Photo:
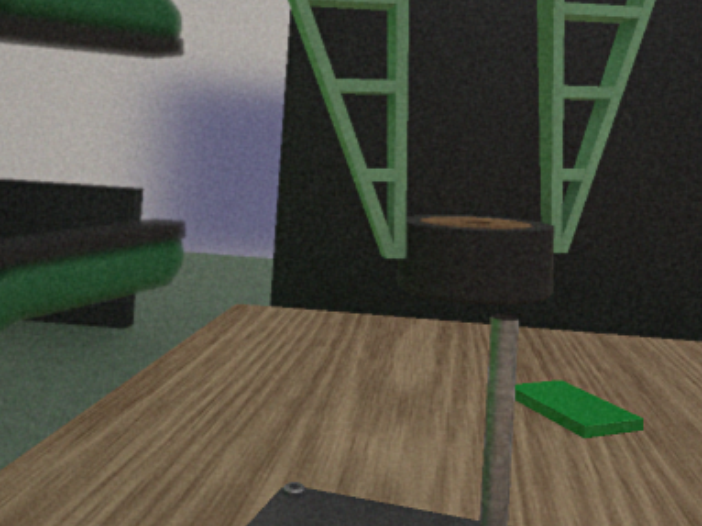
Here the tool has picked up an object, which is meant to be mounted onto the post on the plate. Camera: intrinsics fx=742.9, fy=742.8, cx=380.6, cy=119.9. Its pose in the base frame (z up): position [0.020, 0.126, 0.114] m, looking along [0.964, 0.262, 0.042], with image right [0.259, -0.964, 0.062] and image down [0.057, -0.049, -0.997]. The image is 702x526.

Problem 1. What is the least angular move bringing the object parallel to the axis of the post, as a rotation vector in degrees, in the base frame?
[1, 1, 0]
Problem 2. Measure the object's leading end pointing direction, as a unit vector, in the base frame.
[0.01, -0.02, -1.00]
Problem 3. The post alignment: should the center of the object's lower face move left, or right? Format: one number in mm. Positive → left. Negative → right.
-7
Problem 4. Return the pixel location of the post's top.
[504, 317]
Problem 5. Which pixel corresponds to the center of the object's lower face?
[473, 289]
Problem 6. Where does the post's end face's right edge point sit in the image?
[519, 319]
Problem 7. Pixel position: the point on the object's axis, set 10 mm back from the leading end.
[475, 245]
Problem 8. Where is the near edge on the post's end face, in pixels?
[505, 320]
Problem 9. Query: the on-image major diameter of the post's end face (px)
28
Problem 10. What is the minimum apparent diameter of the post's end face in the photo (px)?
6
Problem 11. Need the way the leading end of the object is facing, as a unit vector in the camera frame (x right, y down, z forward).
[-0.04, 1.00, -0.04]
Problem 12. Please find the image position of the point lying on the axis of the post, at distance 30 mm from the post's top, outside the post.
[512, 185]
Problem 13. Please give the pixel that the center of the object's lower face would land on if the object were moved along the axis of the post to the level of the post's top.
[472, 312]
